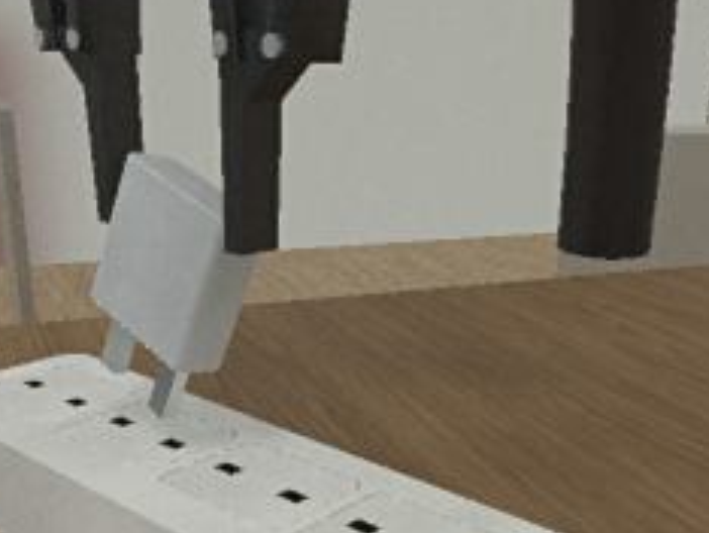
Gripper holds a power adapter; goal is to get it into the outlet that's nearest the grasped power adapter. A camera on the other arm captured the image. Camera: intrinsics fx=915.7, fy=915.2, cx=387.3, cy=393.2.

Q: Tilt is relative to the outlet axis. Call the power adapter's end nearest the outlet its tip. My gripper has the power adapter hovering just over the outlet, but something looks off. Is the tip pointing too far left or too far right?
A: Too far left.

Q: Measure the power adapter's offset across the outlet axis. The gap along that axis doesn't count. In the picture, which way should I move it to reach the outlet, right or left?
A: right

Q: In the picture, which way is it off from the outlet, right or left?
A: left

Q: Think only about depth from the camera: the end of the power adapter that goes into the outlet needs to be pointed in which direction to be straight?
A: Toward the camera

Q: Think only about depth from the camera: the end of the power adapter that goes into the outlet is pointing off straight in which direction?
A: Away from the camera
